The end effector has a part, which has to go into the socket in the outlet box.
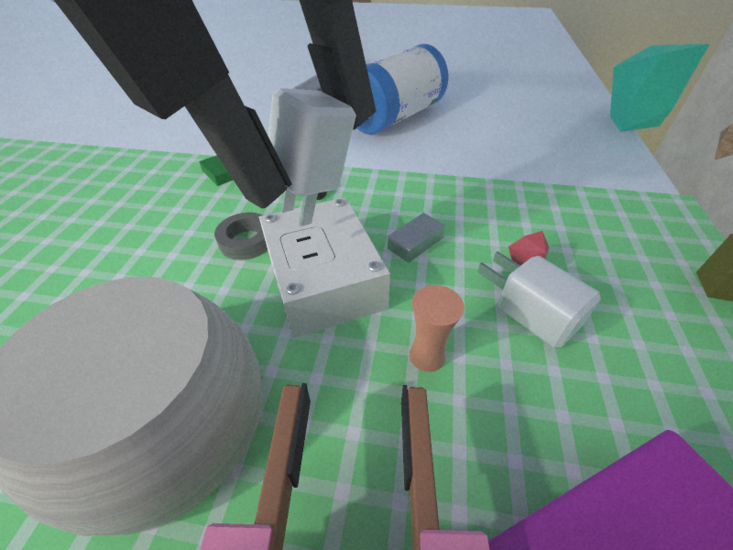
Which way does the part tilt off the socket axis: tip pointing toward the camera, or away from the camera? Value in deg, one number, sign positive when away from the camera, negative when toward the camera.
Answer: -7

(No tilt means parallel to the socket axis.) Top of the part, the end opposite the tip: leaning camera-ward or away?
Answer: Away

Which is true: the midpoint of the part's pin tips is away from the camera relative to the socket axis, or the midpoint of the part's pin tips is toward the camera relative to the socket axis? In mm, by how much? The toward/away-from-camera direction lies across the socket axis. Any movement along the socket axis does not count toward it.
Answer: Away, 1.0 mm

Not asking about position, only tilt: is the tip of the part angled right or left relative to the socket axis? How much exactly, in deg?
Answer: Left, 17 degrees

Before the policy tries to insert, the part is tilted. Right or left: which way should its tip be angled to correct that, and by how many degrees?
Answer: Right, 17 degrees

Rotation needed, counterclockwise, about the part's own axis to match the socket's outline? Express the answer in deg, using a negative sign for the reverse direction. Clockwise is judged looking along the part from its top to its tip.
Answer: -27

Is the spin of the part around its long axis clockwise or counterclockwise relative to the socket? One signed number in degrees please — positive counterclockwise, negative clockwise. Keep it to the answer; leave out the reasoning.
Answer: +27

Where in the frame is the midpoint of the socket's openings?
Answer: x=306, y=247

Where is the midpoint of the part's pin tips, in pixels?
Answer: x=295, y=217

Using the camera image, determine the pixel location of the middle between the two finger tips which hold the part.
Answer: x=313, y=151

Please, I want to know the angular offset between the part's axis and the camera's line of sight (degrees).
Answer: 61 degrees

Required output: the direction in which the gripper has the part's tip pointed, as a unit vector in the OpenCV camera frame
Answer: [-0.26, 0.78, 0.57]

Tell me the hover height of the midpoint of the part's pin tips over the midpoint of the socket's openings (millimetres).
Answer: 17.5 mm

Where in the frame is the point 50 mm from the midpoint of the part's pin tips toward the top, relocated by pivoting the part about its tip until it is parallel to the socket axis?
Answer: x=275, y=105

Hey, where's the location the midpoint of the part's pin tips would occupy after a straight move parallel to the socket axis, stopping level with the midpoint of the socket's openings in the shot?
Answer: x=301, y=246
